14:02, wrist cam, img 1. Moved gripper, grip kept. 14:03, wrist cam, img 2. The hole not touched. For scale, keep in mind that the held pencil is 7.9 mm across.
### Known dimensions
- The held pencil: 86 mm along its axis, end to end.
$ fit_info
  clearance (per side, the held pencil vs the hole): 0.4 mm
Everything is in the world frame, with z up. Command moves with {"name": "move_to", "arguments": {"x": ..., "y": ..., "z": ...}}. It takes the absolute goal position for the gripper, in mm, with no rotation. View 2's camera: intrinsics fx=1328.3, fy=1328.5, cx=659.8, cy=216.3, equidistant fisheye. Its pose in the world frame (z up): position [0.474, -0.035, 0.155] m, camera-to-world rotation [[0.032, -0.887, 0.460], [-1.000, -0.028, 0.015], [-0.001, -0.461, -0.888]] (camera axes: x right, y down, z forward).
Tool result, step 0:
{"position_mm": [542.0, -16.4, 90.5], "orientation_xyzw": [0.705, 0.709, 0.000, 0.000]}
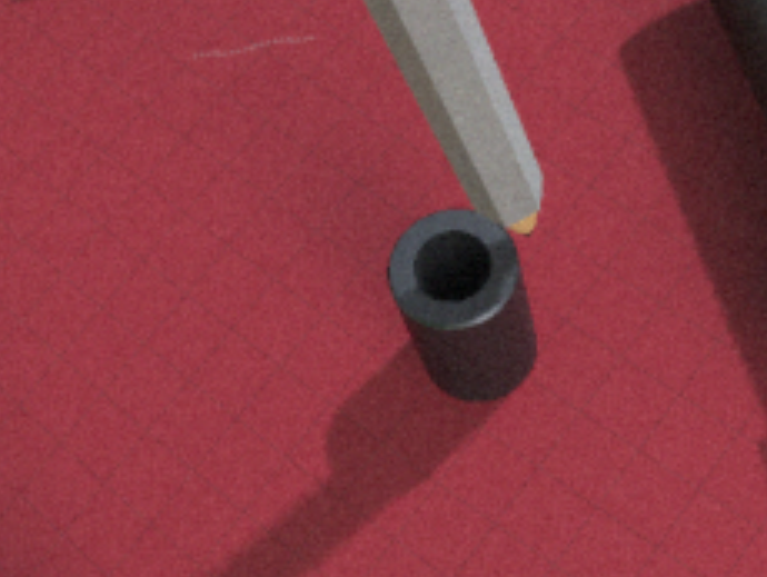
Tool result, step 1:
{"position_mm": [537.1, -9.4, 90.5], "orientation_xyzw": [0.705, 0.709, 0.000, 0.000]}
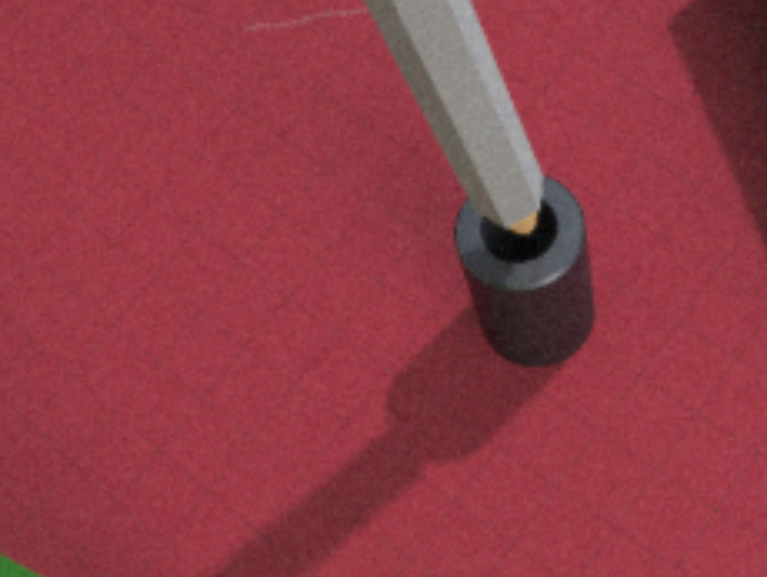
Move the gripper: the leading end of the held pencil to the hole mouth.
{"name": "move_to", "arguments": {"x": 537.9, "y": -8.3, "z": 90.3}}
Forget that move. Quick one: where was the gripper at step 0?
[542.0, -16.4, 90.5]
